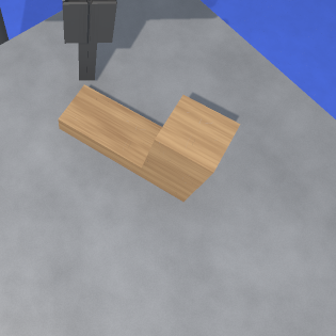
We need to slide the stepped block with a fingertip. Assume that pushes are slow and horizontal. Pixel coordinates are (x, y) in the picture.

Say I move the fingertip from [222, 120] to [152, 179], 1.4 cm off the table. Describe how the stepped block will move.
It slides, and turns clockwise by about 45° (seen from above).
